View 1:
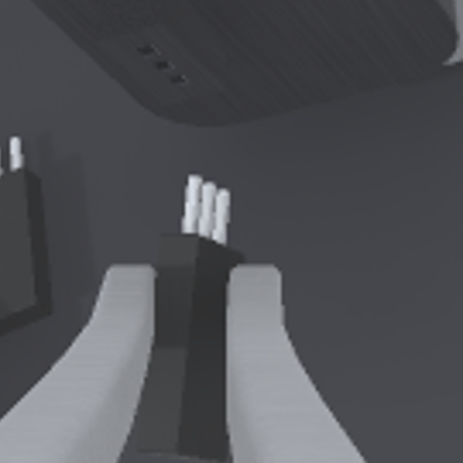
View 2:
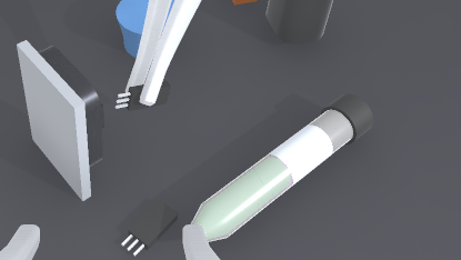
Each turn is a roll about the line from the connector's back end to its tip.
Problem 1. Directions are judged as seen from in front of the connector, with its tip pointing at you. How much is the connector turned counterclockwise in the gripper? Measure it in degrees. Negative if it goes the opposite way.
-24
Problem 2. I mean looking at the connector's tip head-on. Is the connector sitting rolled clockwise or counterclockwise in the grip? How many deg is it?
Clockwise, 24 degrees
